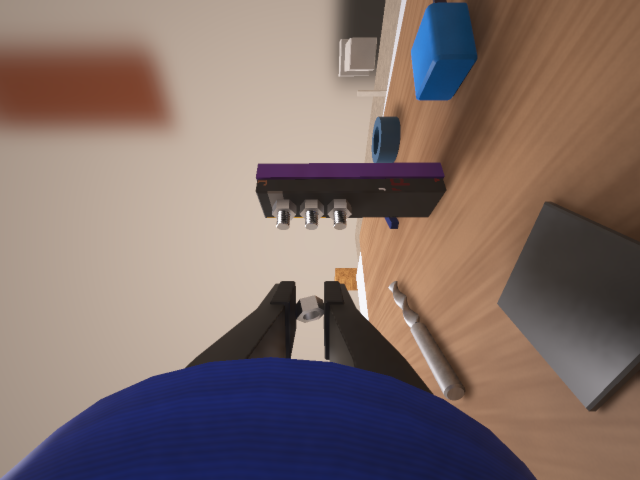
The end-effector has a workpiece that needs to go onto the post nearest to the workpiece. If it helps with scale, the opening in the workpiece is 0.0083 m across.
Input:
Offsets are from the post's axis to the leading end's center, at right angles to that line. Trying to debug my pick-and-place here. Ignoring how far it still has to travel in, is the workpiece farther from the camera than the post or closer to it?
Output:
Closer
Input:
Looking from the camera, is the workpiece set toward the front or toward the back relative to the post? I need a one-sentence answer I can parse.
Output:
It is set toward the front.
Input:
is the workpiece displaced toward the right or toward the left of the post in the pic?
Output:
toward the left
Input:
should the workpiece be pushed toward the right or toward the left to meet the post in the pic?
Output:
toward the right
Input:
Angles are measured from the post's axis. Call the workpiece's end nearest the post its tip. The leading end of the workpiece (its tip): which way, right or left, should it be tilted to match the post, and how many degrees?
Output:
Right, 14°
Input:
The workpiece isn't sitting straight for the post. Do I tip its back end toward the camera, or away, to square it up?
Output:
Away
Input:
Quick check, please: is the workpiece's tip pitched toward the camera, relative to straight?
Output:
No
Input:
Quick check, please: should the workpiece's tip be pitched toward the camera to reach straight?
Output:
Yes
